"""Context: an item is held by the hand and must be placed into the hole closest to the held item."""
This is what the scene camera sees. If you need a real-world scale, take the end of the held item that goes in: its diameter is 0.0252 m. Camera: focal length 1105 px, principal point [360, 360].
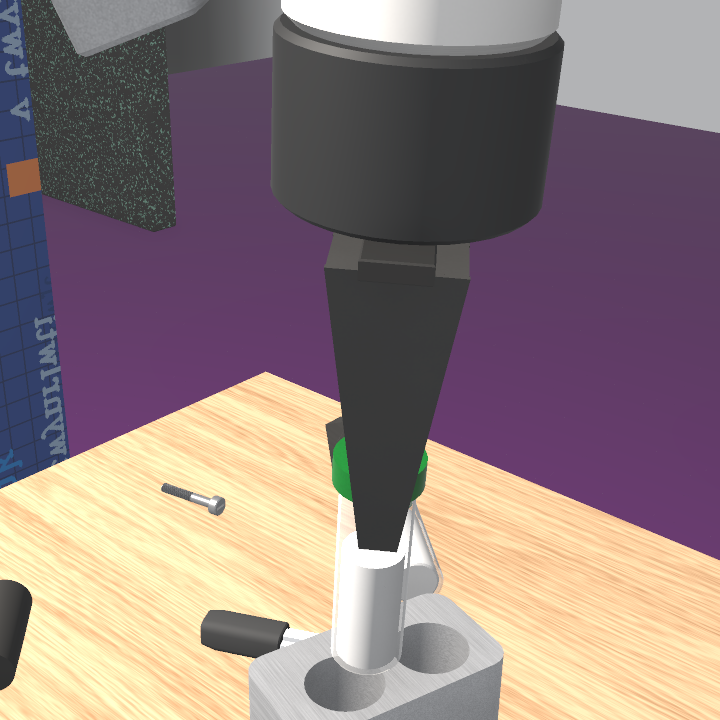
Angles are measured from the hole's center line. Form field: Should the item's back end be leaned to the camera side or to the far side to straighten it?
The back end should be leaned 4.0° to the far side.
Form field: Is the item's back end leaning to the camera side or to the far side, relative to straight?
The back end leans 4.0° to the camera side.
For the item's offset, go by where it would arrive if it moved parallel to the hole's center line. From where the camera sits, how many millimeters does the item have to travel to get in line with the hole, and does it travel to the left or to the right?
7.3 mm, to the left
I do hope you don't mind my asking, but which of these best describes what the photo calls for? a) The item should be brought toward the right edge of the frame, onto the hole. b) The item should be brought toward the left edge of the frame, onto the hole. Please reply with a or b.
b
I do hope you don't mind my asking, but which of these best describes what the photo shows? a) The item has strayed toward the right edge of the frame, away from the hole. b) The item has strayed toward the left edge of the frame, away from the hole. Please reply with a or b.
a
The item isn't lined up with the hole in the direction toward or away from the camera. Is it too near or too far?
Too far
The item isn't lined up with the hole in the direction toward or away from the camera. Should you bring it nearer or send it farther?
Nearer
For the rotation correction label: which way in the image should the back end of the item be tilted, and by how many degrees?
Left, 2.1°
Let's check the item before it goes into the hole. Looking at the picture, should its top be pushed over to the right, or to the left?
Left
